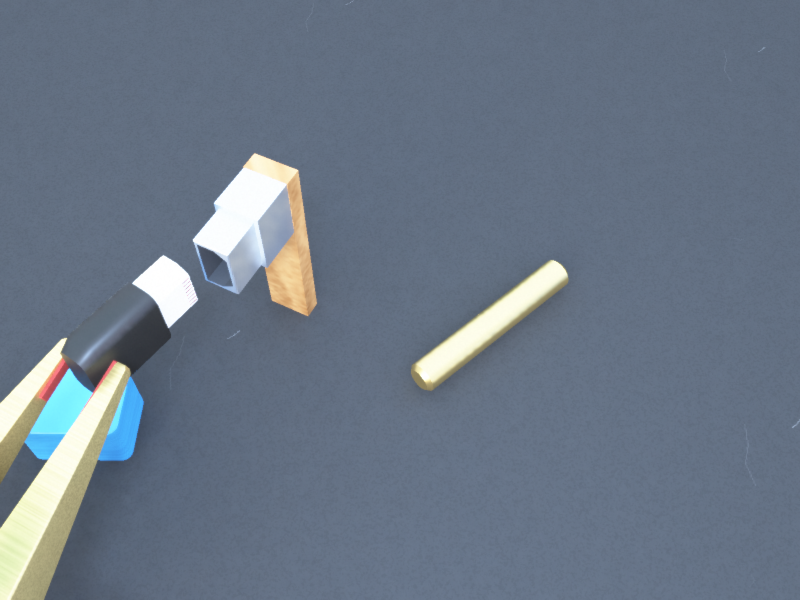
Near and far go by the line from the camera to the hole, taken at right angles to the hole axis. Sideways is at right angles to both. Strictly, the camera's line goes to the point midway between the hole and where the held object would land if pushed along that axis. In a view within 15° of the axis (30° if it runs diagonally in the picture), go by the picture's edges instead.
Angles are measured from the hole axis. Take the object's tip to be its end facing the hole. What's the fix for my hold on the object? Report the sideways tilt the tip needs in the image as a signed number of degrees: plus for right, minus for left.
-7°

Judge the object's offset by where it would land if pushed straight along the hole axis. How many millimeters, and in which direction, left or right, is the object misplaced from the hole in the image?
7.0 mm, left

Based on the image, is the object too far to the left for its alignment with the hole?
Yes

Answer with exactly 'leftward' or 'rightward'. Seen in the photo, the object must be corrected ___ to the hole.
rightward
